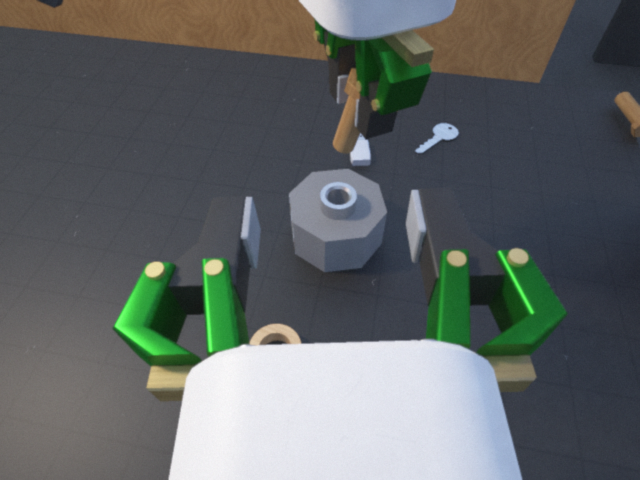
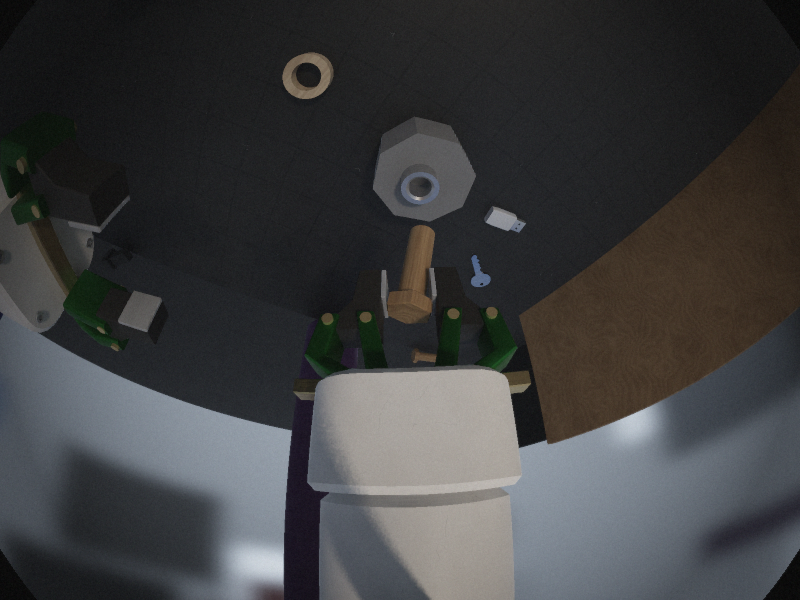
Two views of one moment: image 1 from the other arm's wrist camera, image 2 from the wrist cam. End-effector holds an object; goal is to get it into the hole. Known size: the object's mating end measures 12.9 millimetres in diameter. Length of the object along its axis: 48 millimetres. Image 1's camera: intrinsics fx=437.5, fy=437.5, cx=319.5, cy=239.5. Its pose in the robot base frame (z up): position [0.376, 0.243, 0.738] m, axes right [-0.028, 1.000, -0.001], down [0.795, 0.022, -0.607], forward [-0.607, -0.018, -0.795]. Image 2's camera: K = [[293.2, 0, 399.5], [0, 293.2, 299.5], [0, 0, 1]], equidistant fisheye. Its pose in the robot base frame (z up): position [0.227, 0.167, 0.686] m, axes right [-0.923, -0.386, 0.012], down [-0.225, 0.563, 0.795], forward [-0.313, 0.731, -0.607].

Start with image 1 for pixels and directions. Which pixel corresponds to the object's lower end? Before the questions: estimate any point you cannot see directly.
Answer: [343, 146]
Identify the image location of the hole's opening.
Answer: [338, 195]
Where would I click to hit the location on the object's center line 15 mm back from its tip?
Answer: [349, 128]
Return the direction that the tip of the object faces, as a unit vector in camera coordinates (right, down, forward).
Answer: [-0.21, 0.49, 0.84]
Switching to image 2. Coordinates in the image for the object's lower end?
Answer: [422, 231]
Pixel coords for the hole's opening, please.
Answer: [420, 188]
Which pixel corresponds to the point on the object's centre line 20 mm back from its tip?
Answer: [417, 262]
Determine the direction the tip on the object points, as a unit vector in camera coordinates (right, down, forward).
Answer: [0.18, -0.87, 0.47]
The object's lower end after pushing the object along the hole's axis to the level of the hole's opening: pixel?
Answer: [418, 189]
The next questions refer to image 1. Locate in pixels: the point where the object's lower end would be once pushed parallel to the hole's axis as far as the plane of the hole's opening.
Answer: [340, 196]
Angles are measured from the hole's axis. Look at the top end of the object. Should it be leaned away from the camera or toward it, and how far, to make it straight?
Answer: Away from the camera, 6 degrees
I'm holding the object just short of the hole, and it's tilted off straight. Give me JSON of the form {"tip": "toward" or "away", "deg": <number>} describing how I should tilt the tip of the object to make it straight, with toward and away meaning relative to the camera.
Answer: {"tip": "toward", "deg": 6}
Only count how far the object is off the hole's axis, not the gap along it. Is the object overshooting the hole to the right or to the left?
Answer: right
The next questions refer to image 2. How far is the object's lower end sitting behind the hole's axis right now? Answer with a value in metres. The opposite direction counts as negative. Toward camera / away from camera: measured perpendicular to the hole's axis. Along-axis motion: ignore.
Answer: 0.0007
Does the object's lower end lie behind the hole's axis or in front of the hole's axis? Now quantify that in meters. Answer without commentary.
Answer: behind, 0.0007 m
